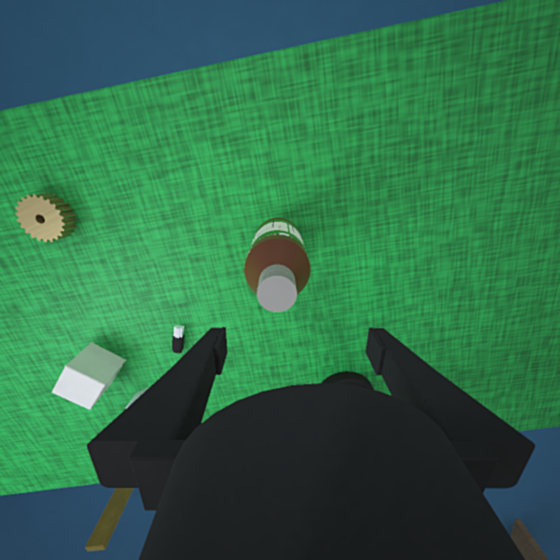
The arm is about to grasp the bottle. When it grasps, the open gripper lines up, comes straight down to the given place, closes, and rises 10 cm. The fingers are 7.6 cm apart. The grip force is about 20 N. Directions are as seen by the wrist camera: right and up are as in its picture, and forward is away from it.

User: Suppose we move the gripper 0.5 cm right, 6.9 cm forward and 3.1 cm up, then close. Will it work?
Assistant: Yes.

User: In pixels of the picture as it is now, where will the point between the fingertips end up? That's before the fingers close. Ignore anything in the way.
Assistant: (297, 282)

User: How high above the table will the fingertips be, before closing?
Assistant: 13.6 cm
